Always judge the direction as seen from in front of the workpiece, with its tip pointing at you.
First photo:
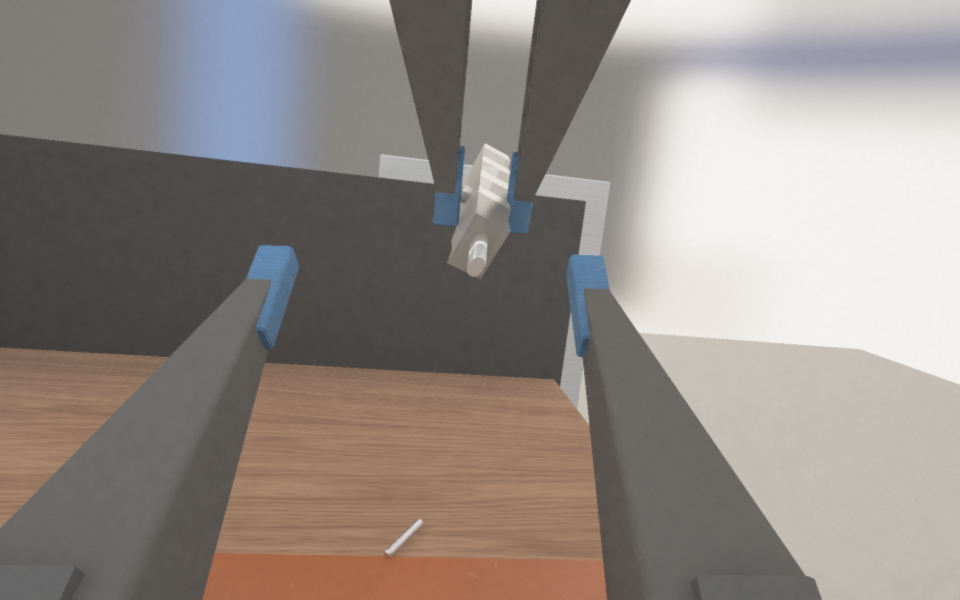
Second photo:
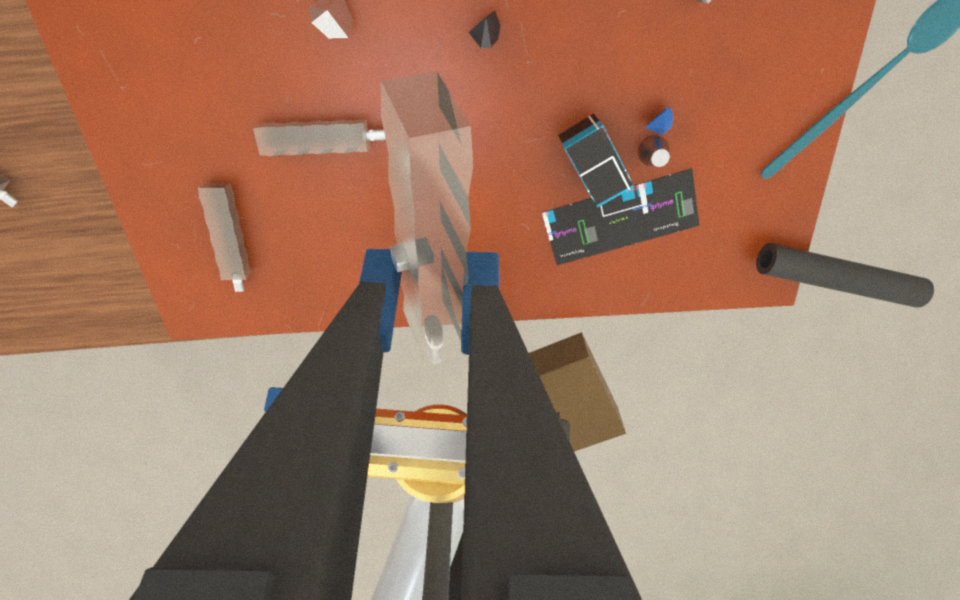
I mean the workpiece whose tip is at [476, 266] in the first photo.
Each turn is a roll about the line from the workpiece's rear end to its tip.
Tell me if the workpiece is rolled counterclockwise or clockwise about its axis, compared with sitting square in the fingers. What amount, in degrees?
clockwise, 22°
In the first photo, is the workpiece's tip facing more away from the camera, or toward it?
toward
